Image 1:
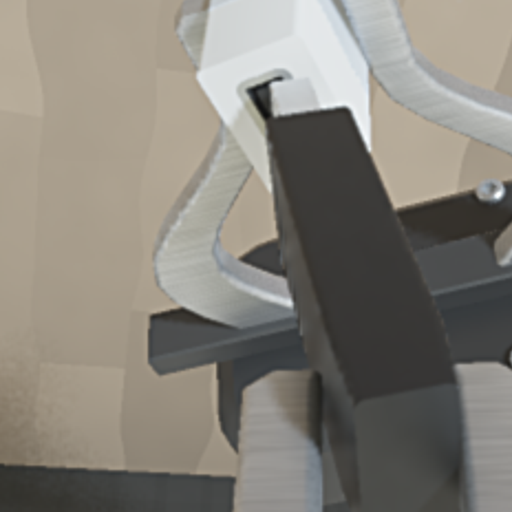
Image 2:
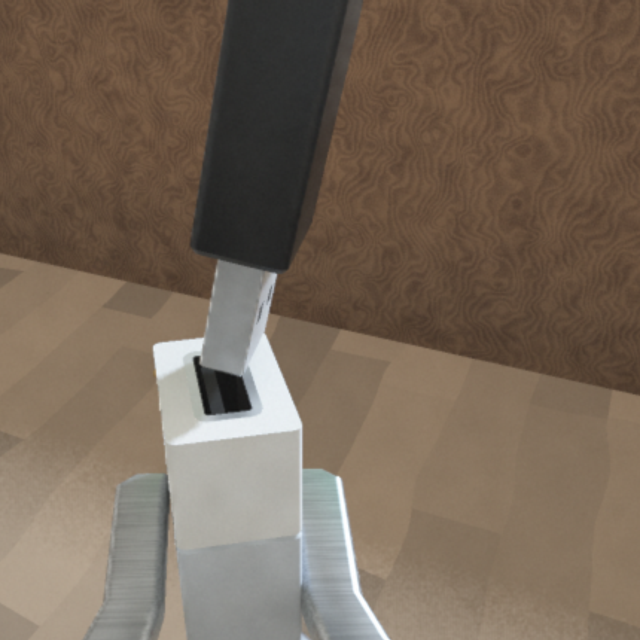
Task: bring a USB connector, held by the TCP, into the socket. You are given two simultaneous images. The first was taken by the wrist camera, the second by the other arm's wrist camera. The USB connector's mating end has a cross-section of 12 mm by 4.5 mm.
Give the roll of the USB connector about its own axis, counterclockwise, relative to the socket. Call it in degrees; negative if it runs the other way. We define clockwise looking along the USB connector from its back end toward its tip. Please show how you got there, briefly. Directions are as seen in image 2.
Across its tip, its midline runs from (212, 342) to (254, 353)
Matched to the socket, that would run from (212, 346) to (254, 350)
So it's rolled about 21° clockwise
=> -21
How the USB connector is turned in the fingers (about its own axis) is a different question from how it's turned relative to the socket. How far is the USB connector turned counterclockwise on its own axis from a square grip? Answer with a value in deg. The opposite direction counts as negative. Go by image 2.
1
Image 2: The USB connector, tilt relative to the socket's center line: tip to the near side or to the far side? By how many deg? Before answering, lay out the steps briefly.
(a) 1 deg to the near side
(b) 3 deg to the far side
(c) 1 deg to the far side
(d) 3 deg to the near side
If it were straight, the USB connector would be seen about 62° from end-on
It's seen about 65° from end-on
Its back end leans 65 - 62 = 3° to the far side, so its tip points to the near side
=> d
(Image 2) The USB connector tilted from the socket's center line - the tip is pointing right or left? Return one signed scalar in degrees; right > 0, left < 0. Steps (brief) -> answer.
Tip at (233, 348)
30 mm back along its center line: (294, 39)
If it were straight, that would be at (217, 35)
The difference has a component of 78.0 px right
At about 11.74 px/mm, that's 78.0 / 11.74 = 6.6 mm
Its back end leans asin(6.6 / 30) = 13° that way, so its tip points left
=> -13
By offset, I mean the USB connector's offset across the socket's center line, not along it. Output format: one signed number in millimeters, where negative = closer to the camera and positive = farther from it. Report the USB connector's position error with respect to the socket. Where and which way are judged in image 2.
1.4
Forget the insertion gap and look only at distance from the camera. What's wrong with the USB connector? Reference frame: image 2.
Too far from the camera.
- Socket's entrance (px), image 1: (286, 121)
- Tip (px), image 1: (294, 125)
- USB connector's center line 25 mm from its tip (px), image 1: (338, 257)
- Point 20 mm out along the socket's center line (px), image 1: (279, 237)
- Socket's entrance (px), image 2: (220, 382)
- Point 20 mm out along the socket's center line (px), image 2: (208, 194)
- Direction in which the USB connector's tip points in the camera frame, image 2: [-0.17, 0.87, 0.46]
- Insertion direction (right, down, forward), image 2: [0.05, 0.86, 0.50]
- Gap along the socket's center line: 3.2 mm
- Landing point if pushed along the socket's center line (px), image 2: (234, 374)
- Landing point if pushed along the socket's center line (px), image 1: (295, 109)
